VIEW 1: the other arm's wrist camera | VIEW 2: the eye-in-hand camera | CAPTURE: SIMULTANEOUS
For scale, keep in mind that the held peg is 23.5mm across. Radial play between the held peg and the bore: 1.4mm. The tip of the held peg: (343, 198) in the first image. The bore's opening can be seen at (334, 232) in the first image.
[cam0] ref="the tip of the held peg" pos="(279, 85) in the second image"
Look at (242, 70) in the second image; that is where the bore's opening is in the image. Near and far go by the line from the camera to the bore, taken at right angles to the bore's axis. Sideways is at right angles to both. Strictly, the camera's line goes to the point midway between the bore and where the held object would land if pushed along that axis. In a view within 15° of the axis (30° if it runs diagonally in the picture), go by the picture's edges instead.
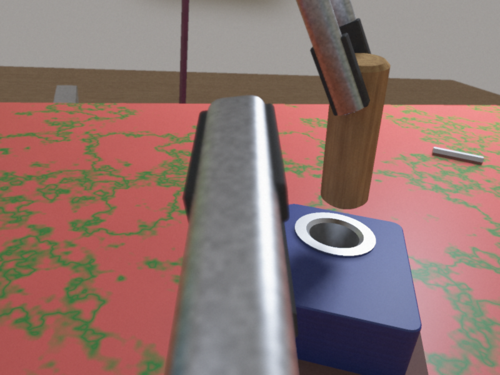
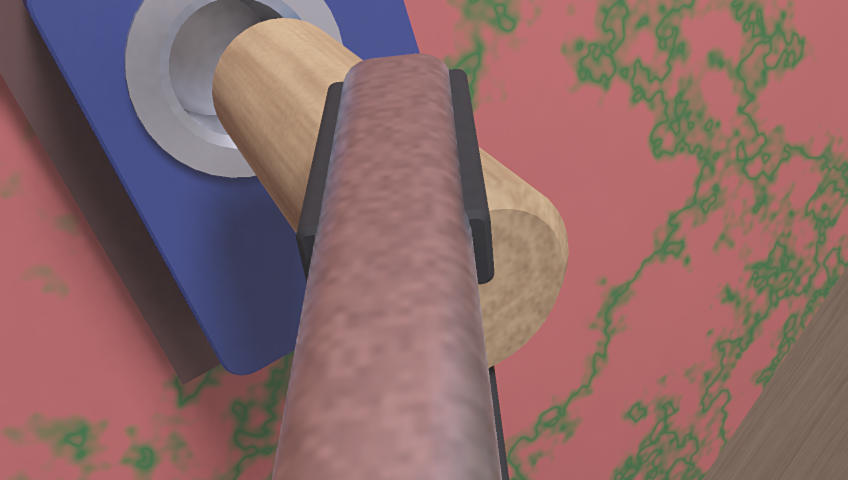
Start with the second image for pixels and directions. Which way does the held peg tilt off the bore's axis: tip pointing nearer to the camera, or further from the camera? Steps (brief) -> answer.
Tip at (279, 85)
50 mm back along its center line: (402, 212)
If it were straight, that would be at (413, 152)
The difference has a component of 19.2 px further from the camera
At about 7.26 px/mm, that's 19.2 / 7.26 = 2.6 mm
Its back end leans asin(2.6 / 50) = 3° that way, so its tip points nearer to the camera
So: nearer

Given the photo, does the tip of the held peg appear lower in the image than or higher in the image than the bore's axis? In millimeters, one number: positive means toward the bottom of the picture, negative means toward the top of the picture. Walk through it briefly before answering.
Tip at (279, 85), bore at (242, 70)
Gap along the axis ≈ 20.2 mm
Pushed straight in, it lands at (246, 69)
Its miss has a component of 2.9 px toward the top of the picture
Scale that way ≈ 5.28 px/mm
Offset = 2.9 / 5.28 = 0.5 mm
So: -0.5
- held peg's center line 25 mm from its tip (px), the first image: (349, 154)
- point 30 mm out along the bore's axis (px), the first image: (345, 180)
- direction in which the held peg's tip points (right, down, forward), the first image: [0.01, 0.85, 0.53]
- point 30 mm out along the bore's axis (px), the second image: (294, 96)
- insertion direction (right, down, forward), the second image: [-0.46, -0.32, 0.83]
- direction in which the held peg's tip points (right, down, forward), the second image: [-0.44, -0.46, 0.78]
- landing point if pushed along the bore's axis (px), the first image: (336, 232)

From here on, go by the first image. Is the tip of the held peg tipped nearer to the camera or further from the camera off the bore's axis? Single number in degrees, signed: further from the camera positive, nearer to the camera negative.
8

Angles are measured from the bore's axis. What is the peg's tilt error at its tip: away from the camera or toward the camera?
The tip is off by 8° away from the camera.
